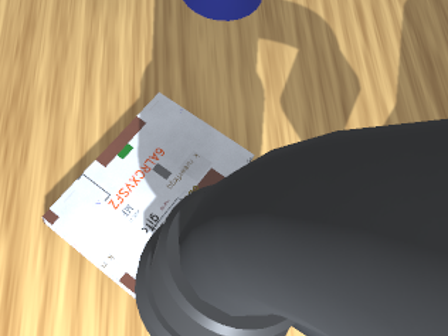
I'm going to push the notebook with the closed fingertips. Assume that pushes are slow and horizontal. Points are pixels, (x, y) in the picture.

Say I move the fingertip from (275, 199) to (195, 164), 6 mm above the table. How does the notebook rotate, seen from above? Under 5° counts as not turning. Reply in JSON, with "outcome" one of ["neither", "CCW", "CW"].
{"outcome": "CCW"}
